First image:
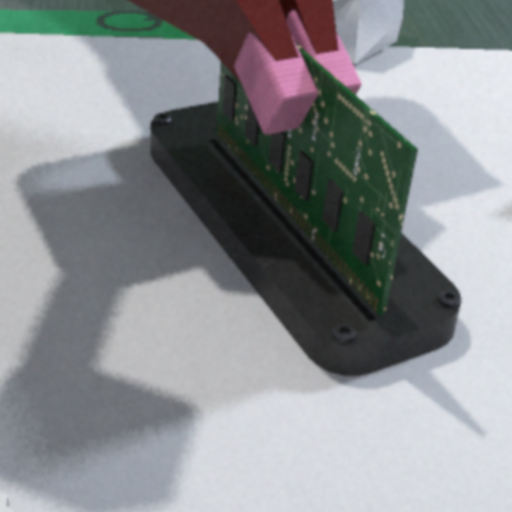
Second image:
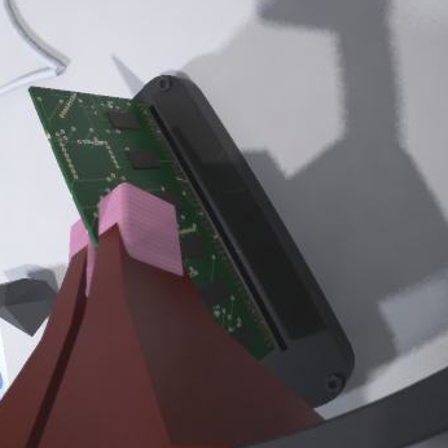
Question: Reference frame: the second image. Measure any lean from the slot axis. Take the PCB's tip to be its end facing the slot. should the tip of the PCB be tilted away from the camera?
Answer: yes

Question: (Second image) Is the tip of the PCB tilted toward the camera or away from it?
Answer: toward

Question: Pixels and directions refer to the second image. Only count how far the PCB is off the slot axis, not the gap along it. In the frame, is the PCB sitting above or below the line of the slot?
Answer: Above

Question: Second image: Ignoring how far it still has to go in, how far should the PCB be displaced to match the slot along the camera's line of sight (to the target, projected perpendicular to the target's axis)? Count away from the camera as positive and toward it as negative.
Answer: -1.6 mm

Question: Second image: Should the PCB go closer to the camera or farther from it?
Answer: Closer
